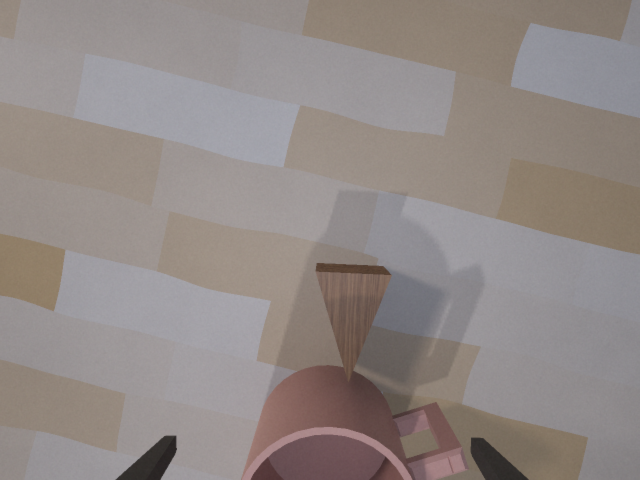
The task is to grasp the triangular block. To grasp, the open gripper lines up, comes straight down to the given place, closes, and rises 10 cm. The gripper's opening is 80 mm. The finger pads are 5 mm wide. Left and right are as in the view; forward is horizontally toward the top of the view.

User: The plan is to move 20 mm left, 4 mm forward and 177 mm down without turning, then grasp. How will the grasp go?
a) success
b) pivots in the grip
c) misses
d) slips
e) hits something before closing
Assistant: e
